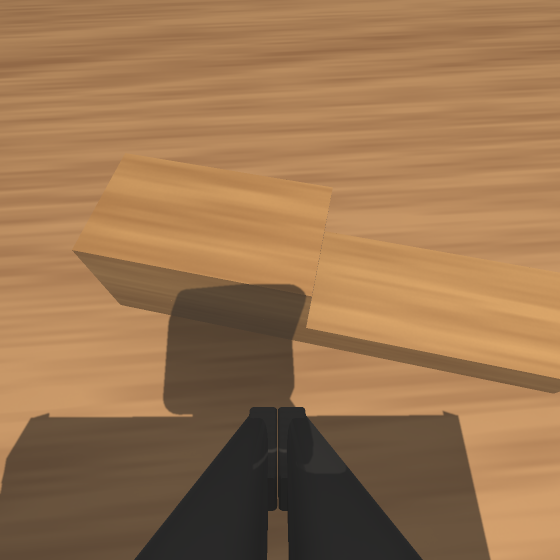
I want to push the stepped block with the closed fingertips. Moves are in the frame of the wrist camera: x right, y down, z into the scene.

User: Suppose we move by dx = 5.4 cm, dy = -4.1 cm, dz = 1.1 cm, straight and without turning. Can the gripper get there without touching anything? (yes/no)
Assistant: yes

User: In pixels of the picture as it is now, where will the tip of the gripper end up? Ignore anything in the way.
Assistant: (471, 260)

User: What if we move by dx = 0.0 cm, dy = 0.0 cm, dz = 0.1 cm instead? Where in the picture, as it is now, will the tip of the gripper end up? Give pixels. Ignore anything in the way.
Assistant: (277, 419)
